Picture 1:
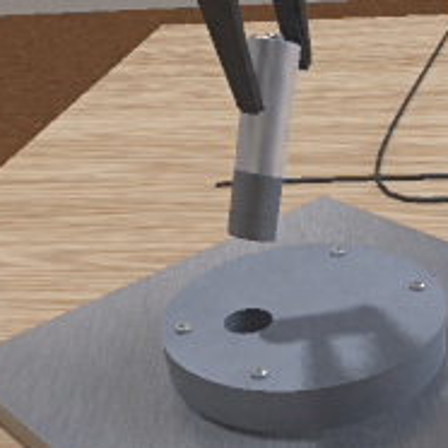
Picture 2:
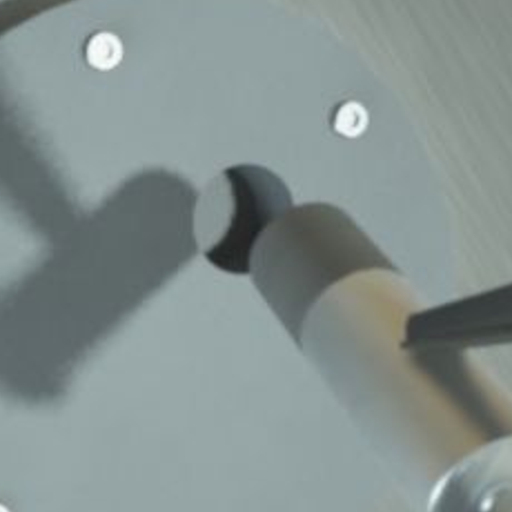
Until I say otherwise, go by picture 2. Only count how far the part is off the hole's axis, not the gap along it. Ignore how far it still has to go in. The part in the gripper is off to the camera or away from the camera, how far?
To the camera, 3.4 mm.
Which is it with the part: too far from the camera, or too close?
Too close to the camera, 3.4 mm.
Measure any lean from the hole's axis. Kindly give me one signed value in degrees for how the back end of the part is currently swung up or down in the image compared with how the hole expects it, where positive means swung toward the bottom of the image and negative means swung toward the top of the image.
+23°
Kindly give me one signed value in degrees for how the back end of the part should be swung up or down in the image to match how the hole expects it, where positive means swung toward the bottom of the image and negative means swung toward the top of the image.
-23°
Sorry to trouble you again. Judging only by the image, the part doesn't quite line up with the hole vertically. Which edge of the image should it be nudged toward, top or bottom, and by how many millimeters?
Top, 3.2 mm
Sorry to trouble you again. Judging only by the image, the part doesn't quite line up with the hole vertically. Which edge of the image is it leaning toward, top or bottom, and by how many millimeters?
Bottom, 3.2 mm
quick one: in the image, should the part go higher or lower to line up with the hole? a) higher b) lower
a
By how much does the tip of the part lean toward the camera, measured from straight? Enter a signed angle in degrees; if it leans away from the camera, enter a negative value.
2°
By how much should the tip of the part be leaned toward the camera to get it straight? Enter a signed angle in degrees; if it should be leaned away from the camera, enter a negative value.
-2°
